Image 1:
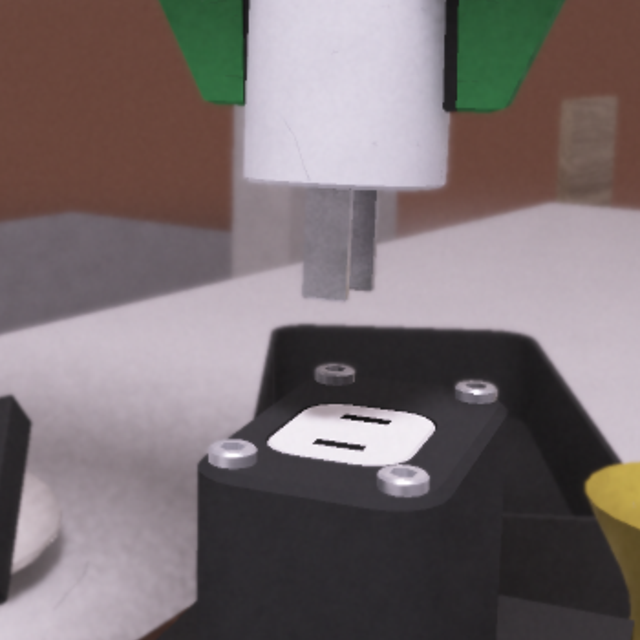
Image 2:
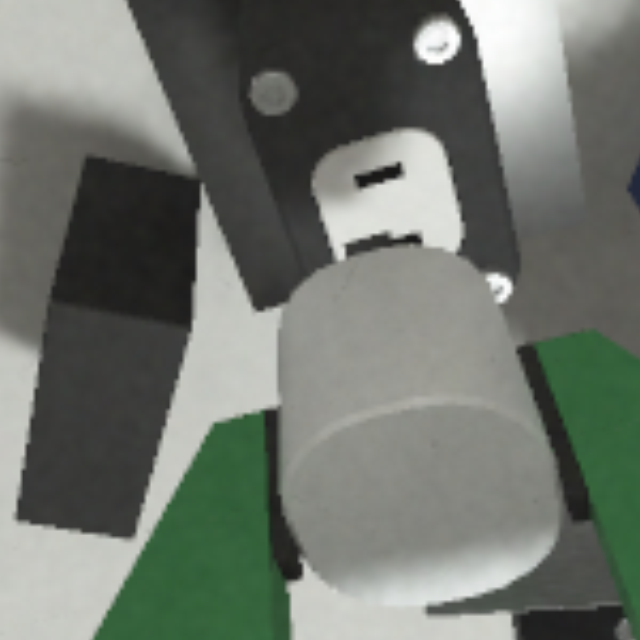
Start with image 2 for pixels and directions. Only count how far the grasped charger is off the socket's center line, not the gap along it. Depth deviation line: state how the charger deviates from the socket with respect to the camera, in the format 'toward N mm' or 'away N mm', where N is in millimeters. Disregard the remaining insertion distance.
toward 1.7 mm
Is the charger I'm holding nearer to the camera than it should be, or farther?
It's nearer than it should be.
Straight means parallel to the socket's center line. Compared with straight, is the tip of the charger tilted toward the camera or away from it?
The tip is tilted 4° away from the camera.
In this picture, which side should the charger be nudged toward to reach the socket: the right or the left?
It should be nudged toward the right.
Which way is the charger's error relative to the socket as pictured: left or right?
Left
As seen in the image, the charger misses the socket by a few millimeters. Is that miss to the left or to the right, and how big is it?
To the left, 3.4 mm
